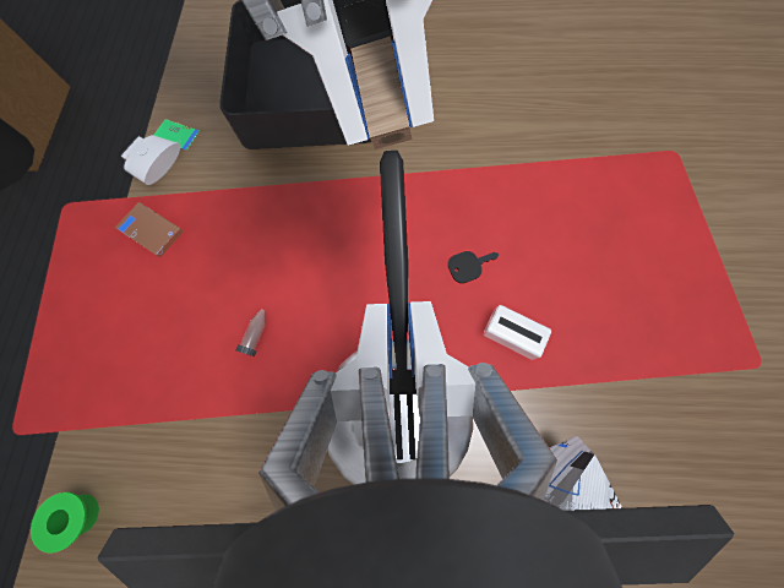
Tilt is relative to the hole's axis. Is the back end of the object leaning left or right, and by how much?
Left, 9°

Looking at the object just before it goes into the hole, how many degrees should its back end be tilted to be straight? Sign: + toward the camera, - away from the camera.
+4°

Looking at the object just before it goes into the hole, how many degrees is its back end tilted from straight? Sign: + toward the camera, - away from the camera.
-4°

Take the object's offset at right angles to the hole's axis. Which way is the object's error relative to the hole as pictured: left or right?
Left

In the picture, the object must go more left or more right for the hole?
More right

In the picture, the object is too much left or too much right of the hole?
Too much left
